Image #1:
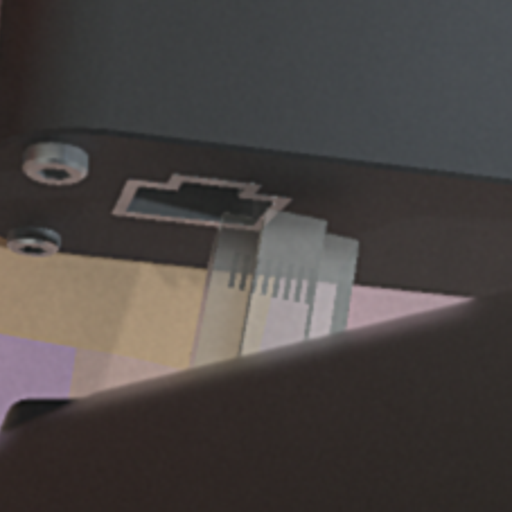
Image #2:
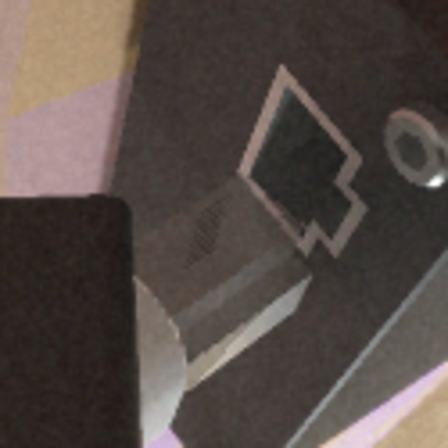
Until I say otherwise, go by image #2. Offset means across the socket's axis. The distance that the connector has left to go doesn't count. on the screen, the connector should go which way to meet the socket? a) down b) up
b
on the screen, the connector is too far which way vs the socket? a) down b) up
a
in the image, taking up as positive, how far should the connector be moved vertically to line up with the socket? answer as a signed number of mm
+3.8 mm
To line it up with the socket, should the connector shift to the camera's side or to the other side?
the camera's side
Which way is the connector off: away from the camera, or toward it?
away
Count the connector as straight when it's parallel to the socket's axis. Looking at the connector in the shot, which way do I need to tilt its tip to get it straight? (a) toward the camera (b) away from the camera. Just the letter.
a
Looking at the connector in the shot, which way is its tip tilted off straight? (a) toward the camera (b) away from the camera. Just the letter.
b
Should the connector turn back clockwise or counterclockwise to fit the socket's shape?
clockwise
